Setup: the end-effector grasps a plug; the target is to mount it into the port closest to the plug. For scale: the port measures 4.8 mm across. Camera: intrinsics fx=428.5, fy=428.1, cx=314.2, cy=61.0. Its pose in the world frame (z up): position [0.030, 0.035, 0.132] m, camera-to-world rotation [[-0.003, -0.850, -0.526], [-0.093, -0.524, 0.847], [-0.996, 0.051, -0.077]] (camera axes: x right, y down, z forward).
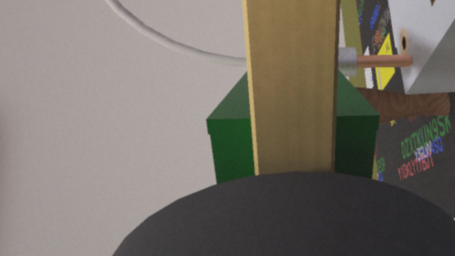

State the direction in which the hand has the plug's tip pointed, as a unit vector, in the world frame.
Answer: [-0.01, -0.04, -1.00]
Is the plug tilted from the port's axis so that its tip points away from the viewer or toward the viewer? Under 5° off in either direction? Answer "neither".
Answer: neither
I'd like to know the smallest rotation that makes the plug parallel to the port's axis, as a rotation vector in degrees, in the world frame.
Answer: [2, -1, 0]
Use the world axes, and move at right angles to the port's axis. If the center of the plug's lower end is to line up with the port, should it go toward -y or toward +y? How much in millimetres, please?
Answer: +y, 12 mm
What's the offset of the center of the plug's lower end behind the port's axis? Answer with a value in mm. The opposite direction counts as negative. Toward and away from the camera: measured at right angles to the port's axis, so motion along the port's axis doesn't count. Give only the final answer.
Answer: -11
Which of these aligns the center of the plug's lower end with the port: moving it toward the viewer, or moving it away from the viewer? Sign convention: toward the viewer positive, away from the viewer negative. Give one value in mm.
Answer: -11
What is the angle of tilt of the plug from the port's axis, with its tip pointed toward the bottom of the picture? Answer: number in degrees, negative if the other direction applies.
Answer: 2
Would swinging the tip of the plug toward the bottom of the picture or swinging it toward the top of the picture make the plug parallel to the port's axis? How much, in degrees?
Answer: Up, 2°
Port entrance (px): (404, 43)
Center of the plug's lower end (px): (411, 60)
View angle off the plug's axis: 74°
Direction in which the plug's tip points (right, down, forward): [1.00, -0.02, 0.05]
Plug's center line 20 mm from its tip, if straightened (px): (348, 63)
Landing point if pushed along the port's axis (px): (414, 60)
